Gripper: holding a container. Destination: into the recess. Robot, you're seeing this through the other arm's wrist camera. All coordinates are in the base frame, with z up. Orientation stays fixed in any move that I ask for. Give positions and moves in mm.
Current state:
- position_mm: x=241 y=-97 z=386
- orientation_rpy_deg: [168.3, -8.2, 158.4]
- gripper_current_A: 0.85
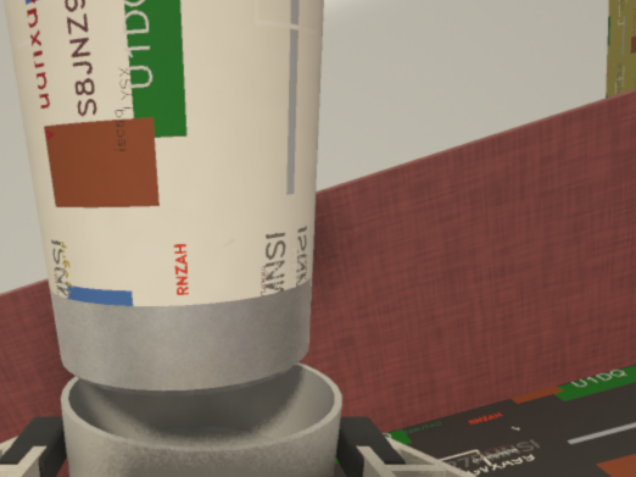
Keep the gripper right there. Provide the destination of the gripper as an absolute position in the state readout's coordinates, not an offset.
x=241 y=-97 z=386
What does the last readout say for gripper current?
0.85 A
